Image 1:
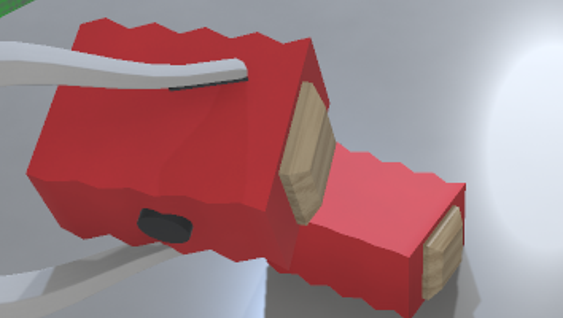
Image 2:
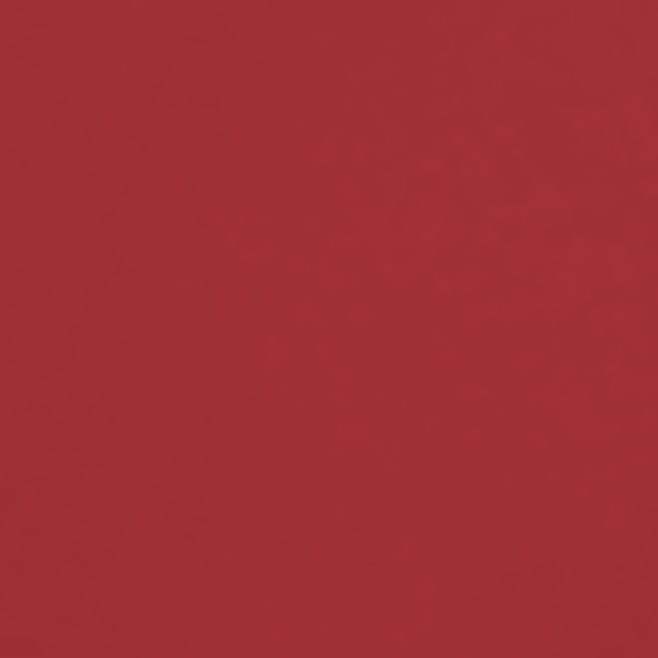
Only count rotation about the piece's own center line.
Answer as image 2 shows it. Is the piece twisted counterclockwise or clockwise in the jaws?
Clockwise
